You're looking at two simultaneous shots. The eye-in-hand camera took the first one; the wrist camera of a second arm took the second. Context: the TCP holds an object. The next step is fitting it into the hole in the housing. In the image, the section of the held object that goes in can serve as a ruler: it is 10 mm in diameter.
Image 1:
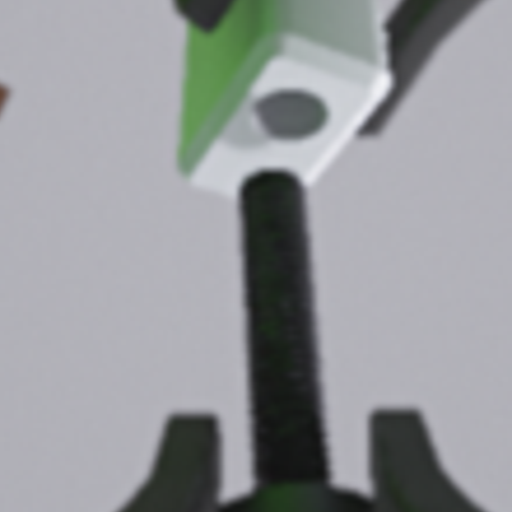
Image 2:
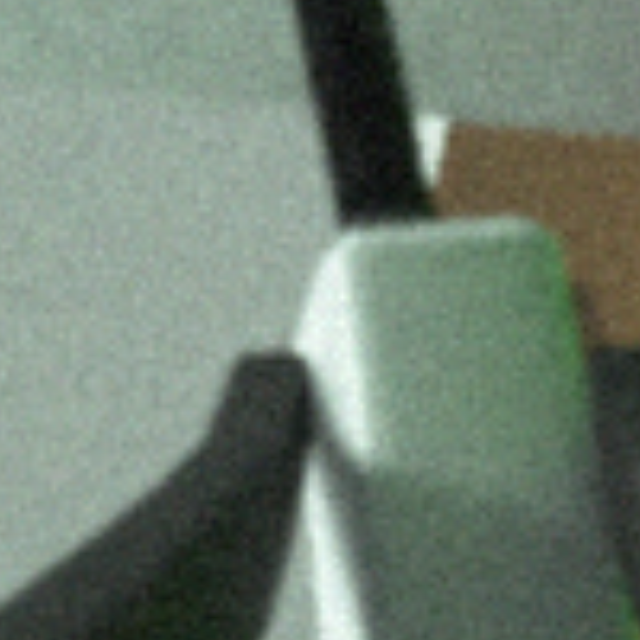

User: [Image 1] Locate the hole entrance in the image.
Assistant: (290, 115)
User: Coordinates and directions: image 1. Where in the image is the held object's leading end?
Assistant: (271, 185)
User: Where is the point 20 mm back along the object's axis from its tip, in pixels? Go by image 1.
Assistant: (280, 309)
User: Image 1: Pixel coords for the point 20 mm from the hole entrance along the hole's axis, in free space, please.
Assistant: (293, 230)
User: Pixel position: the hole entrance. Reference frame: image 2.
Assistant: (428, 262)
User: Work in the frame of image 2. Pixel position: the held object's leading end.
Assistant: (391, 233)
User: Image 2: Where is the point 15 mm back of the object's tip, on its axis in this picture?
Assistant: (360, 95)
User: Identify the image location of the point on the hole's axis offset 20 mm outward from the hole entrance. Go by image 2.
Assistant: (397, 62)
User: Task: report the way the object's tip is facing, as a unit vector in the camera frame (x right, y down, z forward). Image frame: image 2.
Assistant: [0.22, 0.86, -0.45]
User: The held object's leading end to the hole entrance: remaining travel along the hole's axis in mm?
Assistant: 6.1 mm
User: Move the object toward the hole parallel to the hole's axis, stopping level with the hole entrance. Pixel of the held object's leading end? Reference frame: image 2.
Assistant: (400, 293)
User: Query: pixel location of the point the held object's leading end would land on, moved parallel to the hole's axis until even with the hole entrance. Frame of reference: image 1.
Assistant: (271, 153)
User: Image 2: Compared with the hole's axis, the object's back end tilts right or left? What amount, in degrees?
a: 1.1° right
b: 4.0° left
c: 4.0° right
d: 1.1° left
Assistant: b
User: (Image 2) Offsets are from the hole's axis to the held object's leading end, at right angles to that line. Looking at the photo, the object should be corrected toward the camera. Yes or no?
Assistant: Yes
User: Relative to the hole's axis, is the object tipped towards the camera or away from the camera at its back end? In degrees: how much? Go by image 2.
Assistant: 0.6° away
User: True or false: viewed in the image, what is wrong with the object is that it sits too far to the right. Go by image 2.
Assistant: False
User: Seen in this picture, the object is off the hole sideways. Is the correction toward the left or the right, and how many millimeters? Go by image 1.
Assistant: Toward the right, 2.8 mm
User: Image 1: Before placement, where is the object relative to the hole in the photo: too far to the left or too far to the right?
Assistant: It's too far to the left.
